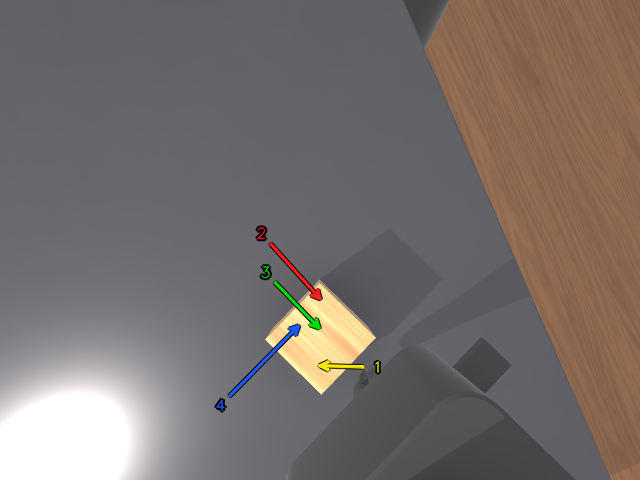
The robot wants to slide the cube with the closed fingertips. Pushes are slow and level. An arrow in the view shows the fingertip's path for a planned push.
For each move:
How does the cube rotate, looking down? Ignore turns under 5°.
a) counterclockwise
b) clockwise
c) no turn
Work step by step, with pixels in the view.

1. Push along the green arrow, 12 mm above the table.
Center of mass: [320, 332]
Path: [275, 282] to [318, 327]
The line of the push goes through the center of mass.
That leaves almost no lever to turn it.
Answer: c
